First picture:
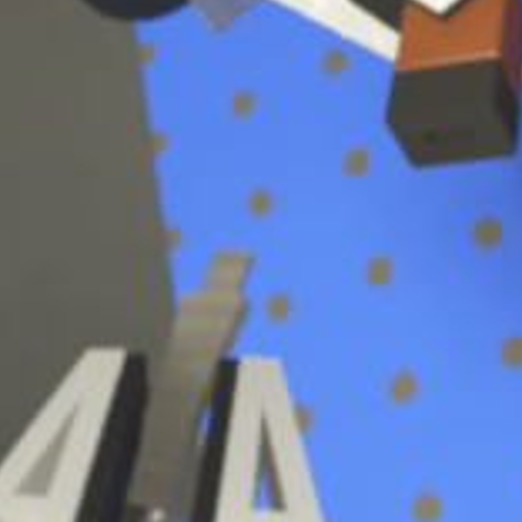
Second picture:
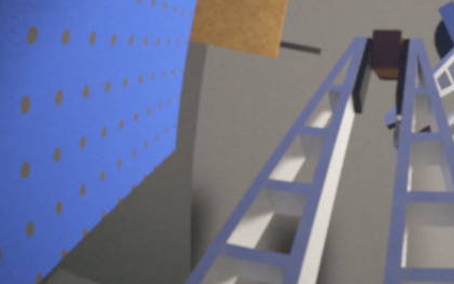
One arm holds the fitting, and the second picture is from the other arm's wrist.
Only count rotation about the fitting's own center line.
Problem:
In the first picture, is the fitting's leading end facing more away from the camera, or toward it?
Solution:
away
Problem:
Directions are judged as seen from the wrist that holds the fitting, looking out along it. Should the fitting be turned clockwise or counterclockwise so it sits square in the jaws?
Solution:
clockwise
